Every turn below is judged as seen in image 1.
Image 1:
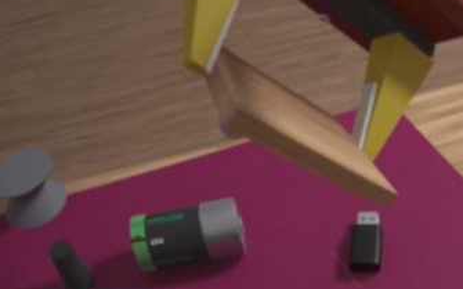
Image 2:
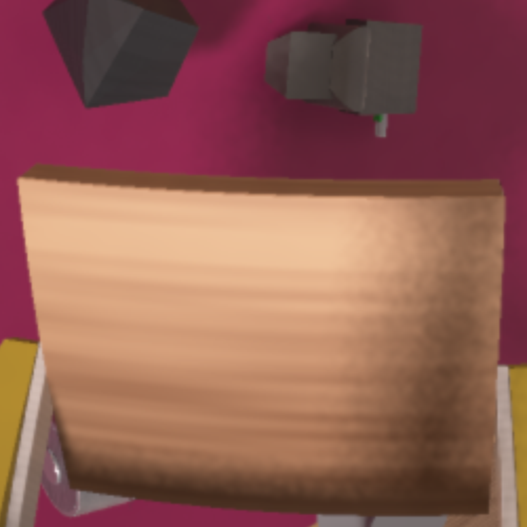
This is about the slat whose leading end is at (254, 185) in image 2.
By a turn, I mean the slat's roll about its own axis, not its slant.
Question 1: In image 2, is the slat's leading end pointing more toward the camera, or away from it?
Toward
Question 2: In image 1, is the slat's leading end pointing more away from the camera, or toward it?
Toward
